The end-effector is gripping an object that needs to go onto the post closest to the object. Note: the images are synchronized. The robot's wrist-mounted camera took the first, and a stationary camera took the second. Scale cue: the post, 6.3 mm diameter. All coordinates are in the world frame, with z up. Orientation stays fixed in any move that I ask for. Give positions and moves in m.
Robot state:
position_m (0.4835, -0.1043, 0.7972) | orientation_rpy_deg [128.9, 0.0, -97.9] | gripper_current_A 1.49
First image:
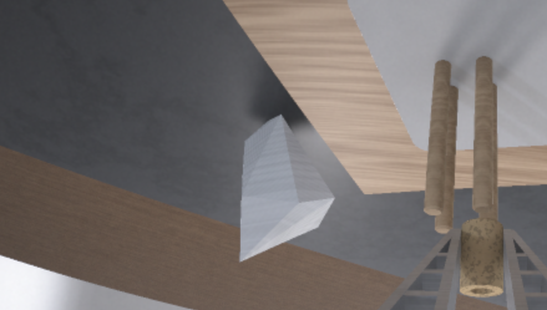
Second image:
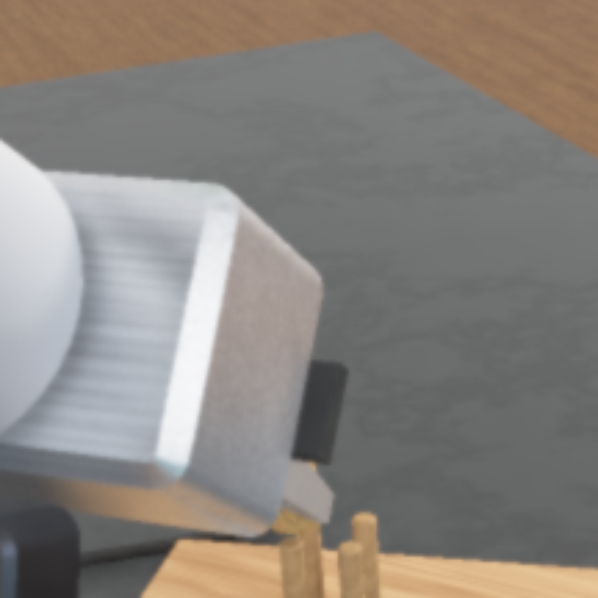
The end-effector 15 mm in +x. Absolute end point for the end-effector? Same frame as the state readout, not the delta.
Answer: (0.4985, -0.1043, 0.7972)

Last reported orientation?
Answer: [128.9, 0.0, -97.9]
